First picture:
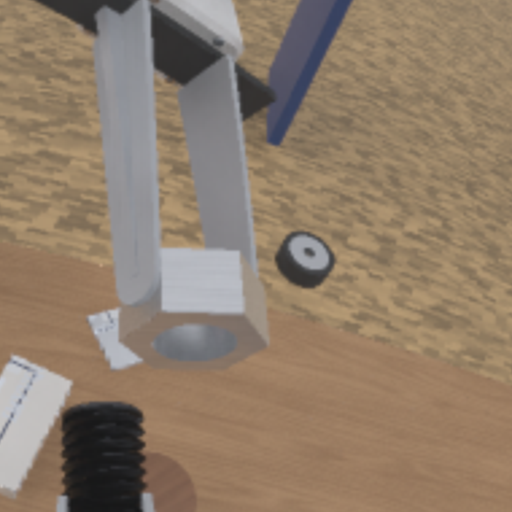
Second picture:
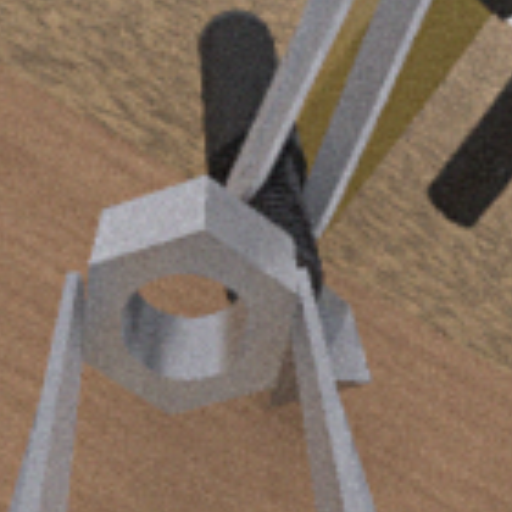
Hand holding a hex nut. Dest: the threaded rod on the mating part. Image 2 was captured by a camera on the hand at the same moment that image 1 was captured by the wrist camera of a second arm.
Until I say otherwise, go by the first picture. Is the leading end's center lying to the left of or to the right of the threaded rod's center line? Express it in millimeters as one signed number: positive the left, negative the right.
-27.7

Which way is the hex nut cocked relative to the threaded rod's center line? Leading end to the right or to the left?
Left

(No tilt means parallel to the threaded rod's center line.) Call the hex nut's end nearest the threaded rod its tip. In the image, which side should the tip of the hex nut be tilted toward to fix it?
Right
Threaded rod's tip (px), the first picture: (102, 414)
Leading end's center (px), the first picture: (195, 344)
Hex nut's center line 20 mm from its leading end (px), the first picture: (192, 285)
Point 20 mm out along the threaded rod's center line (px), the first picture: (100, 349)
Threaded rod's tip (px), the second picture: (275, 286)
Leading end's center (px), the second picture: (190, 269)
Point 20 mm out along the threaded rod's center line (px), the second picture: (283, 339)
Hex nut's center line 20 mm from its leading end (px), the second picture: (185, 327)
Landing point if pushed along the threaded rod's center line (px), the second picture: (188, 218)
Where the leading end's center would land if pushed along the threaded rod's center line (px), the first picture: (200, 408)
